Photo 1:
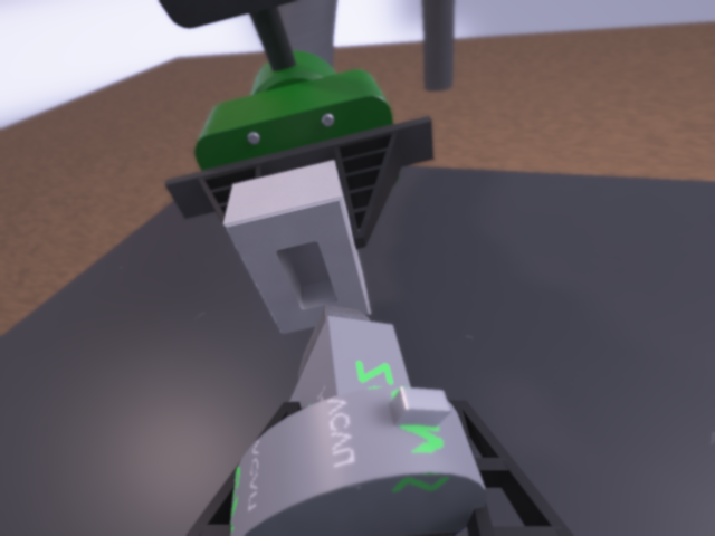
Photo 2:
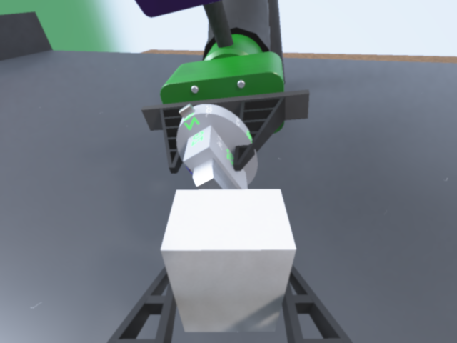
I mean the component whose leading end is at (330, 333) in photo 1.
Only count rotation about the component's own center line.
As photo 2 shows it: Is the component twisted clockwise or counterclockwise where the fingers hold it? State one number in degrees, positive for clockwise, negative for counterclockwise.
-23.2

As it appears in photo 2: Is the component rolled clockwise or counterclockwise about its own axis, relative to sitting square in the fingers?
counterclockwise
